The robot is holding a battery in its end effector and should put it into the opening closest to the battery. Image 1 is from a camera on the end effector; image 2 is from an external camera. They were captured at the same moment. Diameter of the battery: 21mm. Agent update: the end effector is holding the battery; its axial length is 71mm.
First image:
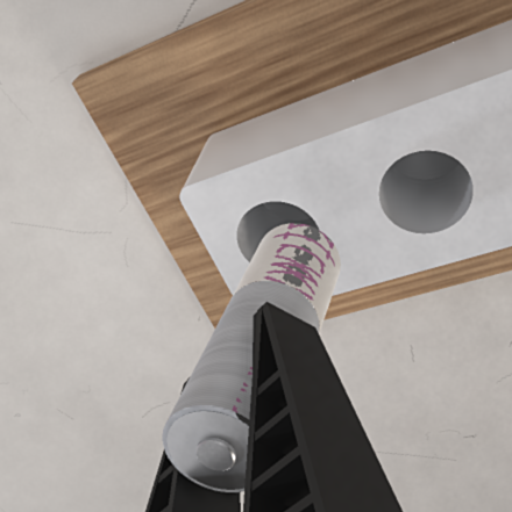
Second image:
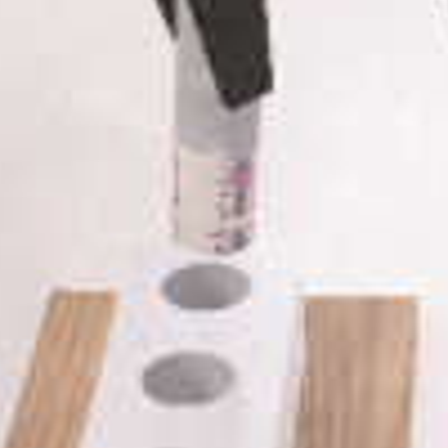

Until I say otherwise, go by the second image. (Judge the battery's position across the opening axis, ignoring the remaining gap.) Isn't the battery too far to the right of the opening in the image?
Yes
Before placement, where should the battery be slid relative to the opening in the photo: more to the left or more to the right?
It should be slid more to the left.
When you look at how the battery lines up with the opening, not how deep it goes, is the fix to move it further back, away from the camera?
Yes
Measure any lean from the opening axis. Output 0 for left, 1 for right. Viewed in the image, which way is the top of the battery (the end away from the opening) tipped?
1
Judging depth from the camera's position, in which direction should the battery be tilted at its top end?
Toward the camera's position
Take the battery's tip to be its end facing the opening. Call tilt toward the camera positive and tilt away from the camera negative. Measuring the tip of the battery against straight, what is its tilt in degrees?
+3°
